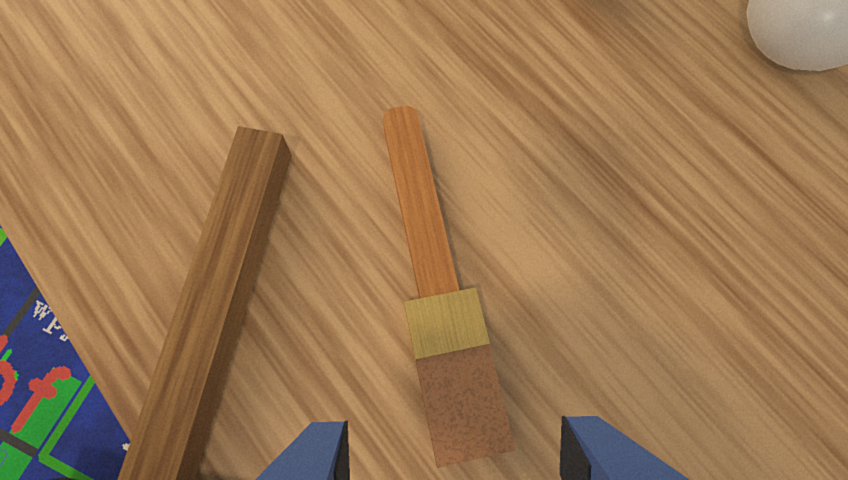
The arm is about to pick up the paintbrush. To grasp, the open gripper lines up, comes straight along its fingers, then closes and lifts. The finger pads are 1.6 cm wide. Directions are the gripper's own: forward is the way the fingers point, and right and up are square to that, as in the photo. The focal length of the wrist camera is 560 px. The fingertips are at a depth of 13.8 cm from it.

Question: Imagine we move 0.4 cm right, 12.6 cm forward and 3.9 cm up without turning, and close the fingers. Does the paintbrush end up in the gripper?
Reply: No.
